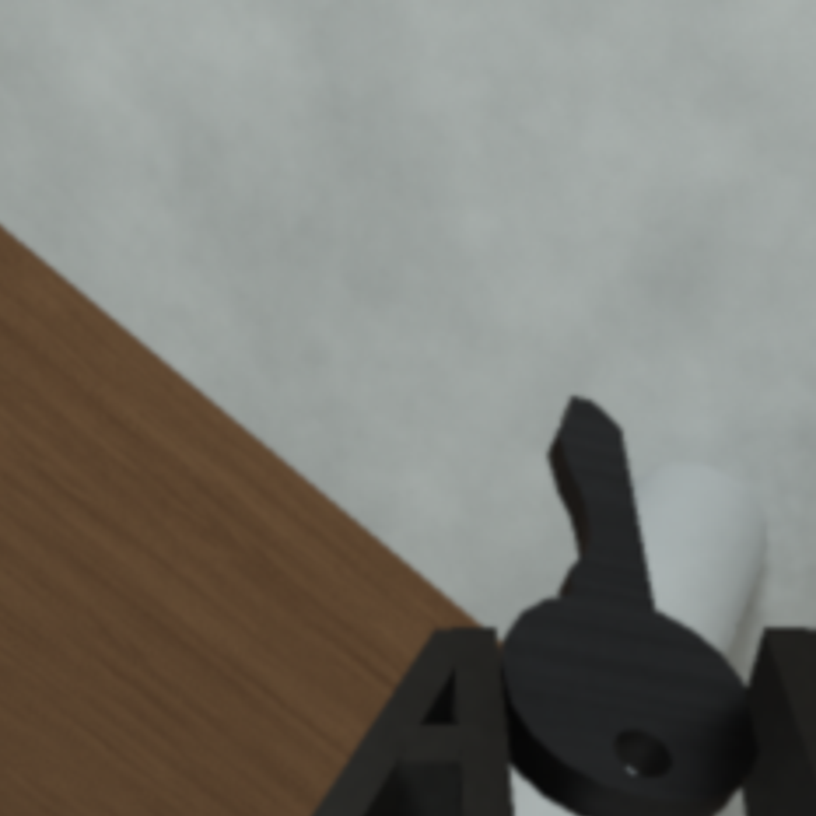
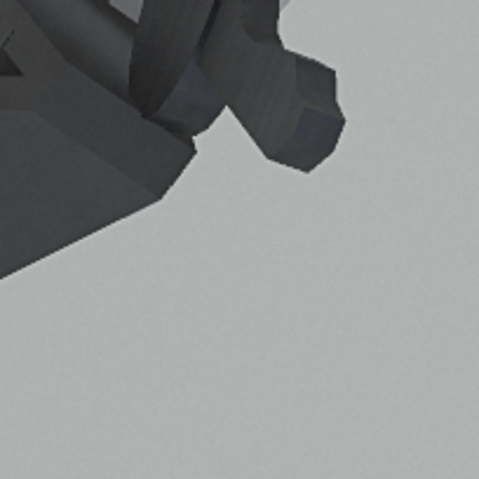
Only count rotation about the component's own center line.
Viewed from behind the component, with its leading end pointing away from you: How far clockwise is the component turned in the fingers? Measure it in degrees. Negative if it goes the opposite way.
15
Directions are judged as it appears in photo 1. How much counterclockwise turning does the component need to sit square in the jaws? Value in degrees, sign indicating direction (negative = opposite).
15
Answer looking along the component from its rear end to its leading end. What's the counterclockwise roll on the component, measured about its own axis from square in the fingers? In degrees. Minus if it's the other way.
-15
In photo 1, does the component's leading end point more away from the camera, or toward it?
away
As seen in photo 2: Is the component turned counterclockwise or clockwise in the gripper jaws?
counterclockwise
